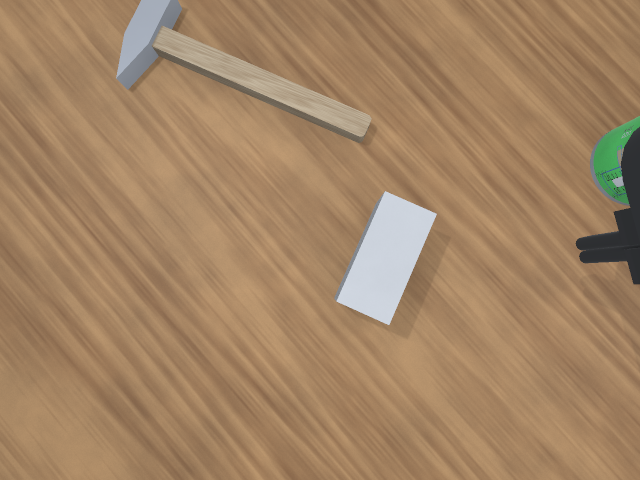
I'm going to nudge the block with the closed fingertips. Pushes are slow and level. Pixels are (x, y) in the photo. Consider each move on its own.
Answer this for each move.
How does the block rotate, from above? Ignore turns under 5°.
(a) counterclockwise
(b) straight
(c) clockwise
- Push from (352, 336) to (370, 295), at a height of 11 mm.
b
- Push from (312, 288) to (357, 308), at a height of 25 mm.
a
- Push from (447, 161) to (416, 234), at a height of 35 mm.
c
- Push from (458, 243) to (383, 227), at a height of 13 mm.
a
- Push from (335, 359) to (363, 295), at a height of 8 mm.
b
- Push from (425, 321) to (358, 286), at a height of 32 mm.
c
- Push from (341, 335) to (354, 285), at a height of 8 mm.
c
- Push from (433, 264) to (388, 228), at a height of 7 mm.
a
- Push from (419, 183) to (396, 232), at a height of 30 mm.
b
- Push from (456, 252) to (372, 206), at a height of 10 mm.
a
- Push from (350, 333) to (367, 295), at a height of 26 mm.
b
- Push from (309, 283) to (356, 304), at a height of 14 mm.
a
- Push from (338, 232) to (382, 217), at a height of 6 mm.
c
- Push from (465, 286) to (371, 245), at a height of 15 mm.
a
